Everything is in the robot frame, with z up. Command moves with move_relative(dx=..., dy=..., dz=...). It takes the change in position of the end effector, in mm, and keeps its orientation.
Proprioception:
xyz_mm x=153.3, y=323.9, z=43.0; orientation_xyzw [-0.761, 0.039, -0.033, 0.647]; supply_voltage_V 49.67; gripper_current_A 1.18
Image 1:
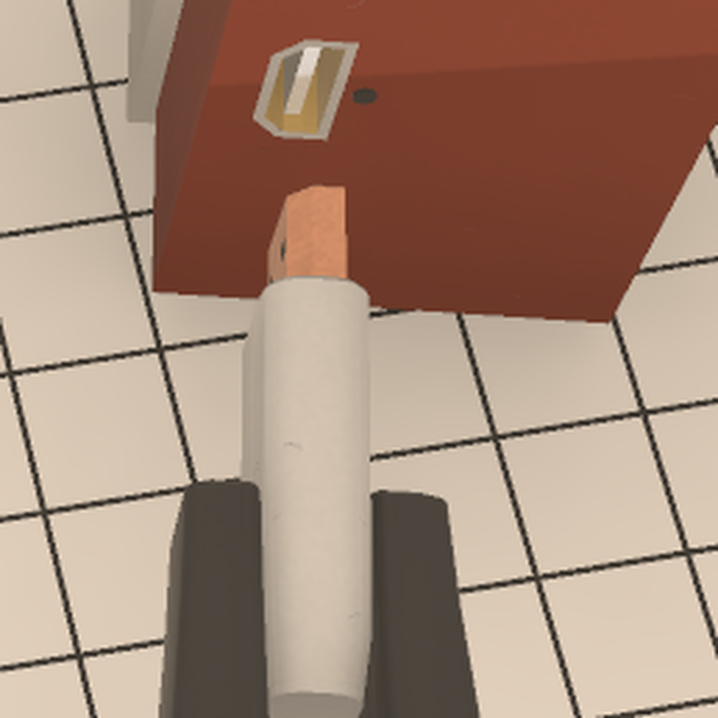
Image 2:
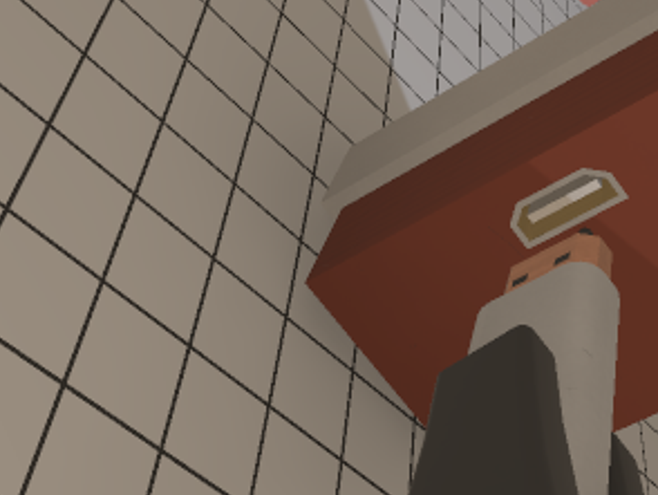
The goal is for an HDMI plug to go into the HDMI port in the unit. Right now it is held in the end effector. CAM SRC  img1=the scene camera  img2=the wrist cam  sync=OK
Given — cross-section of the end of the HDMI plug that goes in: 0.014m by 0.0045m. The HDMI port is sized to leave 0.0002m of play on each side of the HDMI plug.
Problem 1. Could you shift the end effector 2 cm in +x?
move_relative(dx=20.0, dy=0.0, dz=0.0)
